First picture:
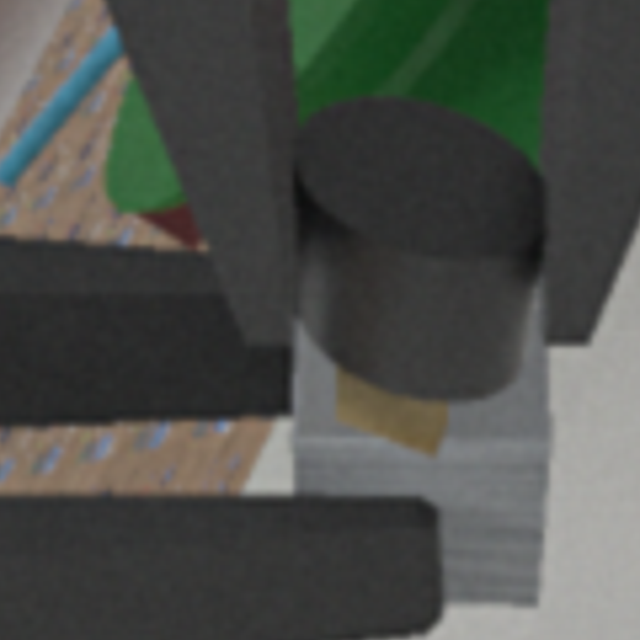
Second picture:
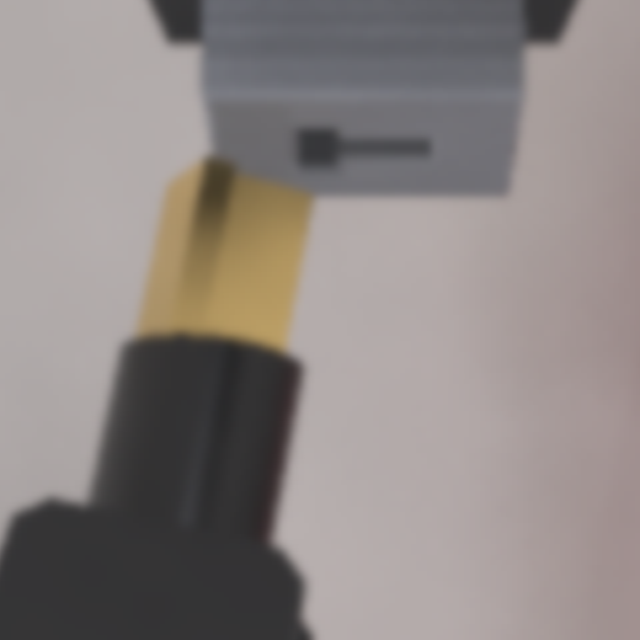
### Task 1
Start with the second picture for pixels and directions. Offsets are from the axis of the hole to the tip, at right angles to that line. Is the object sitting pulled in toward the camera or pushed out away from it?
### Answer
Pulled in toward the camera, 1 mm.
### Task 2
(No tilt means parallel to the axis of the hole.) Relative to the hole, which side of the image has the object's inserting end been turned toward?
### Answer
Right
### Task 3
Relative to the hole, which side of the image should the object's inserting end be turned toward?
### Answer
Left
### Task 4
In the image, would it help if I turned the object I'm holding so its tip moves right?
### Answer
No
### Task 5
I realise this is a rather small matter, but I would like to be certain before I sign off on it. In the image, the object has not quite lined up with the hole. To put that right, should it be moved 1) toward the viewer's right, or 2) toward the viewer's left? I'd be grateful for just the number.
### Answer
1
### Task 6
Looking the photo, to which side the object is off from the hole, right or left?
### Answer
Left
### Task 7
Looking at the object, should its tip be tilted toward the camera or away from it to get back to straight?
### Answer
away
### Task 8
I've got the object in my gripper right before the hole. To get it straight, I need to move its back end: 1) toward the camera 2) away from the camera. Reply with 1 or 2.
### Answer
1
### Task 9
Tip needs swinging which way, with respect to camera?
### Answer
Away from the camera.
